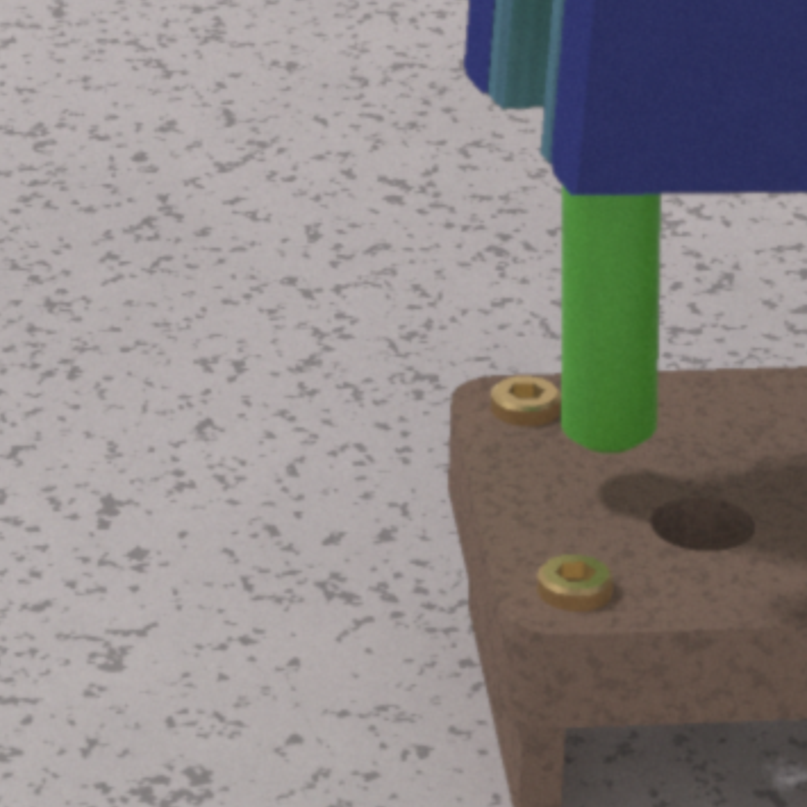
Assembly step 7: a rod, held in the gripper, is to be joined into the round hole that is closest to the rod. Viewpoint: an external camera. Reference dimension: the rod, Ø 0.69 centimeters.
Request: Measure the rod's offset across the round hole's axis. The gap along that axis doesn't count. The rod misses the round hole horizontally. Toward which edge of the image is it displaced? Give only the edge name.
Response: left

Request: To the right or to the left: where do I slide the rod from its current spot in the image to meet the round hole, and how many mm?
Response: To the right, 7.1 mm

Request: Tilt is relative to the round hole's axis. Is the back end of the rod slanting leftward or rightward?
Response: It slants leftward.

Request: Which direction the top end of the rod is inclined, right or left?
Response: It is inclined to the left.

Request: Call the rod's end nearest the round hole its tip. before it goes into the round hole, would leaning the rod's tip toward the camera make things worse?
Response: no

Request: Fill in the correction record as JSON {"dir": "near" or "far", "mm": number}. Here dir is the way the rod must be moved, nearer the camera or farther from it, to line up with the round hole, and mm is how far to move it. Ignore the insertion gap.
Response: {"dir": "near", "mm": 4.3}

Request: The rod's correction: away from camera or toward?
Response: Toward the camera.

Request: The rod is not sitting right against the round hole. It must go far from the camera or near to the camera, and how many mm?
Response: Near to the camera, by 4.3 mm.
